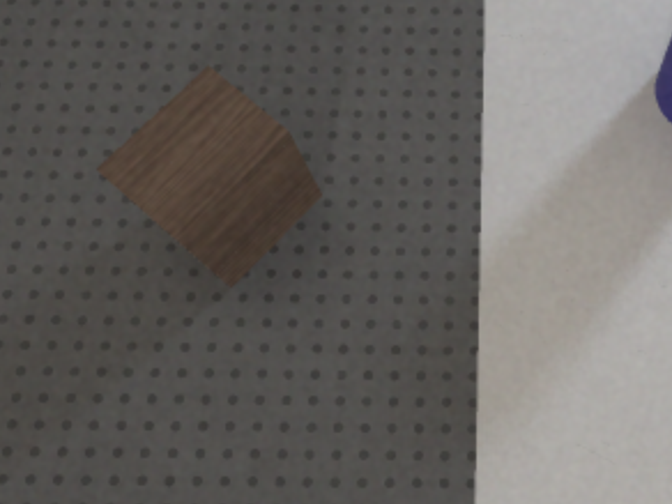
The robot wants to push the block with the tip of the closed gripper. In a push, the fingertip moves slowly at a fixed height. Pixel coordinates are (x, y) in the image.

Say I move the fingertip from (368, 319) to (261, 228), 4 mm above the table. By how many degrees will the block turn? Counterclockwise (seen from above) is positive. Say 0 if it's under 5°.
0
